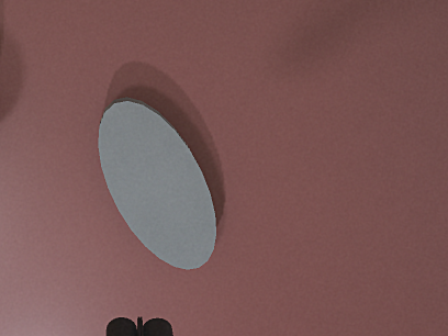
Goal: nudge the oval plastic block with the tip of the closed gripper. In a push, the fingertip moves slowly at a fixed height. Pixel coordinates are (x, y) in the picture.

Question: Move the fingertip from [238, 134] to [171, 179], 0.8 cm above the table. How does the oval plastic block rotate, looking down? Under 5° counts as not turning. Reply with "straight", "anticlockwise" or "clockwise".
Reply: straight
